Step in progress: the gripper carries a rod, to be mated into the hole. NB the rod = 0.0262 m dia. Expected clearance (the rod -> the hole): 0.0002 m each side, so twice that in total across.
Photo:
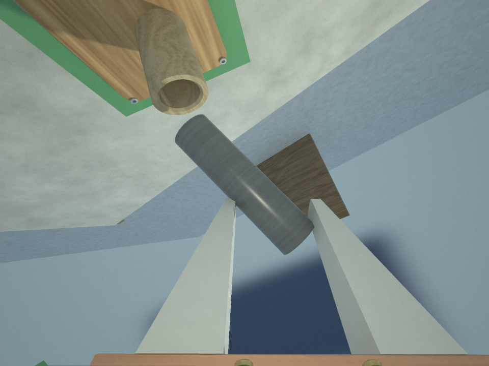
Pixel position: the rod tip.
[191, 130]

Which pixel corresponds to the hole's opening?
[180, 96]

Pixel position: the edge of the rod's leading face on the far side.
[192, 138]

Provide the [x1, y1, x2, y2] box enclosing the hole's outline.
[160, 81, 200, 110]

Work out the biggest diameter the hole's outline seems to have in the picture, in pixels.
41

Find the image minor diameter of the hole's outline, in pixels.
28

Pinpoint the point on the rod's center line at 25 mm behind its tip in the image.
[217, 156]

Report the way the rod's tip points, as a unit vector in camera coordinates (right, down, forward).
[-0.70, -0.71, 0.12]

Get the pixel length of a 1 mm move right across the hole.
1.5

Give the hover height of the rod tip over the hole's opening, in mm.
22.5

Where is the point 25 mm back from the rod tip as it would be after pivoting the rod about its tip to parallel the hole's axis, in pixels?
[201, 163]

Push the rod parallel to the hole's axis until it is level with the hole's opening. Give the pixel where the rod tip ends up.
[182, 102]

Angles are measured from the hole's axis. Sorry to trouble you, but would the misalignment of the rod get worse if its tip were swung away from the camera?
No

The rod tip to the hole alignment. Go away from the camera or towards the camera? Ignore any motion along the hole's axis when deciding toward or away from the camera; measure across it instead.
towards

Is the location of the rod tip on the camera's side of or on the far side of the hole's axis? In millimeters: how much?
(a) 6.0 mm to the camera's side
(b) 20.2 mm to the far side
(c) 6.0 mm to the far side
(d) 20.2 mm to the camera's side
c
